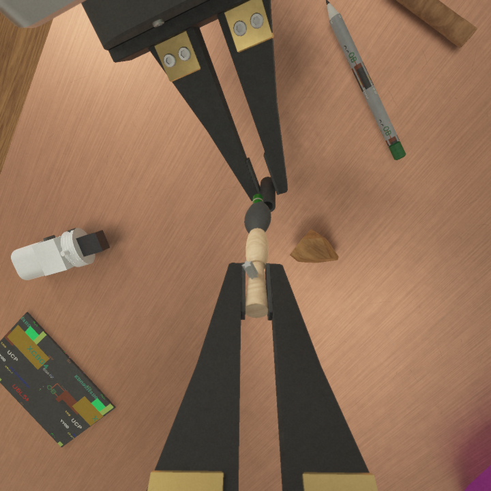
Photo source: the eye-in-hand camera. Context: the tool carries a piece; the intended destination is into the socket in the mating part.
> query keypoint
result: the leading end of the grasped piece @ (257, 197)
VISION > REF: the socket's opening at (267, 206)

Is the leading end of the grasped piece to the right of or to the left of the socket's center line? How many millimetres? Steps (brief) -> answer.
Leading end at (257, 197), socket at (267, 206)
Gap along the axis ≈ 5.5 mm
Pushed straight in, it lands at (258, 192)
Its miss has a component of 9.6 px to the left
Scale that way ≈ 1.87 px/mm
Offset = 9.6 / 1.87 = 5.1 mm
Answer: 5.1 mm left

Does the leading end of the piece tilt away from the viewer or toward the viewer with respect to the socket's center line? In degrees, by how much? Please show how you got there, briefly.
If it were straight, the piece would be seen about 33° from end-on
It's seen about 36° from end-on
Its back end leans 36 - 33 = 3° away from the viewer, so its leading end points toward the viewer
Answer: 3° toward

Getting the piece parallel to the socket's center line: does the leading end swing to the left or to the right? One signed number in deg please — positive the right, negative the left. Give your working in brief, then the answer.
Leading end at (257, 197)
50 mm back along its center line: (256, 270)
If it were straight, that would be at (253, 266)
The difference has a component of 3.0 px to the right
At about 2.46 px/mm, that's 3.0 / 2.46 = 1.2 mm
Its back end leans asin(1.2 / 50) = 1° that way, so its leading end points to the left
Answer: 1

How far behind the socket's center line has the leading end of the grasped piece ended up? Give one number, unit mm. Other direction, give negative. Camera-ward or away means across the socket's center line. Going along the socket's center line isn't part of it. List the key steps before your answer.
Leading end at (257, 197), socket at (267, 206)
Gap along the axis ≈ 5.5 mm
Pushed straight in, it lands at (258, 192)
Its miss has a component of 13.7 px toward the viewer
Scale that way ≈ 1.58 px/mm
Offset = 13.7 / 1.58 = 8.7 mm
Answer: -8.7
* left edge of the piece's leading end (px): (252, 197)
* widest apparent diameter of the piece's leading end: 10 px
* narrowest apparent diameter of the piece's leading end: 8 px
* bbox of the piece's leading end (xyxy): [252, 193, 263, 202]
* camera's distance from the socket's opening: 18.6 cm
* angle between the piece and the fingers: 3°
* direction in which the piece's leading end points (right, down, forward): [0.04, -0.69, 0.72]
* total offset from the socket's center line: 10.1 mm
